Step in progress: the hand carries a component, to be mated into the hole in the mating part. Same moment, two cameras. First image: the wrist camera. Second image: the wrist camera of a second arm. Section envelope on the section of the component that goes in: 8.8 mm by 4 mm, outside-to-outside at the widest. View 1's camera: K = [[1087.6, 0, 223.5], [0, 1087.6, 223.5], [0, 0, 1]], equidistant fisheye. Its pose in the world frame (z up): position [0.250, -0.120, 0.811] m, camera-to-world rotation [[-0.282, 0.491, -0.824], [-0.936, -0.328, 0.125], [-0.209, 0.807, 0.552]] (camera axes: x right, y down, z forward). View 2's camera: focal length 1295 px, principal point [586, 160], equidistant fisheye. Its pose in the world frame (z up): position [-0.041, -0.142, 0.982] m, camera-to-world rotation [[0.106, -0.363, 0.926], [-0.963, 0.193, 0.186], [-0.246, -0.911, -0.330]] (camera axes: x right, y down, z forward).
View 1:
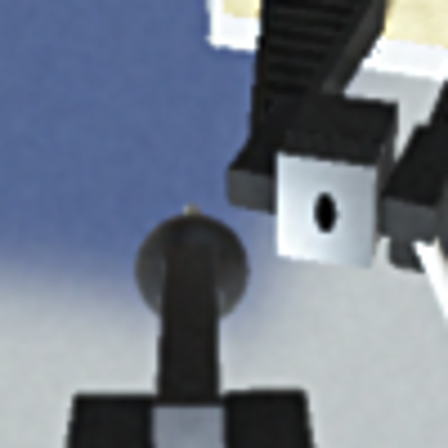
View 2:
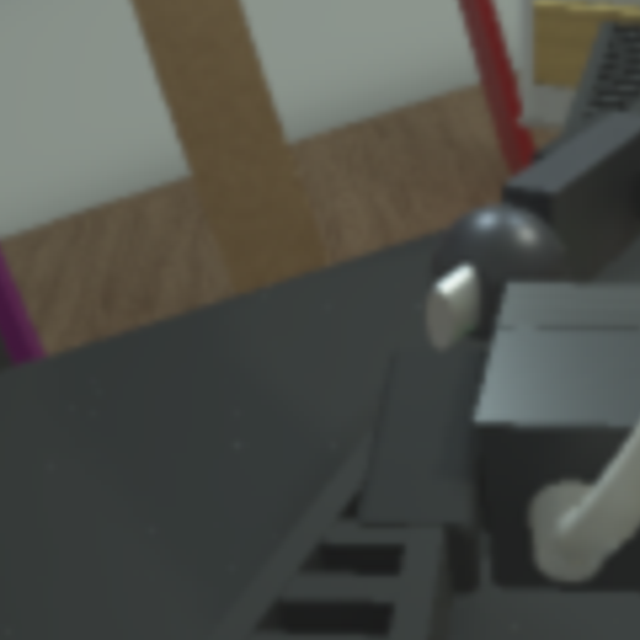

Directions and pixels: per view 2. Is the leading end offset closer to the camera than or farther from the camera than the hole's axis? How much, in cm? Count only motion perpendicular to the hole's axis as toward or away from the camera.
Farther, 0.83 cm

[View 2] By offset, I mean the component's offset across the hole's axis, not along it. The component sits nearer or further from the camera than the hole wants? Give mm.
Further, 8.3 mm.

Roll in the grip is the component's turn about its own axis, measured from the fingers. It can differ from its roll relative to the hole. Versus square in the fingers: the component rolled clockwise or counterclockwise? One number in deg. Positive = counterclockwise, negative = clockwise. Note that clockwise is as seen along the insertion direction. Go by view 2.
0.0

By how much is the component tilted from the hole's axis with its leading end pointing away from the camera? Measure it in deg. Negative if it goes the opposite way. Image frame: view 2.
-5.2

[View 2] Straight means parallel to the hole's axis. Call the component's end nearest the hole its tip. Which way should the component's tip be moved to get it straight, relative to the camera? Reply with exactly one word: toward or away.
away

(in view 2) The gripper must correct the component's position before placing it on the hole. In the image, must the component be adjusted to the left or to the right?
To the right

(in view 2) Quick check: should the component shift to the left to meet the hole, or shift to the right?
It should shift to the right.

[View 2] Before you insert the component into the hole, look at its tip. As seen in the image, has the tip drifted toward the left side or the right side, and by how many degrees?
The left side, 20.7 degrees
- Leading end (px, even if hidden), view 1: [192, 225]
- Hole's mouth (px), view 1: [325, 213]
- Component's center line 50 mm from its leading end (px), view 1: [191, 397]
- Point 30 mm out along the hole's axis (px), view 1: [281, 321]
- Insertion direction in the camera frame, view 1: [0.30, -0.58, 0.76]
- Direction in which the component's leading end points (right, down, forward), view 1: [-0.02, -0.45, 0.89]
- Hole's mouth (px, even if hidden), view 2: [592, 368]
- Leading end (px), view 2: [439, 319]
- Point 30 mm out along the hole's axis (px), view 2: [609, 230]
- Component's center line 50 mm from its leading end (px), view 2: [598, 196]
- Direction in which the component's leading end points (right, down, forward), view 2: [-0.40, 0.28, -0.87]
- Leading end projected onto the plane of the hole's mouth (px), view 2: [418, 389]
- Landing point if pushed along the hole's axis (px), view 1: [218, 180]

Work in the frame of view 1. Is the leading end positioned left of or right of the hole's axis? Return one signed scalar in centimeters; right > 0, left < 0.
-2.01
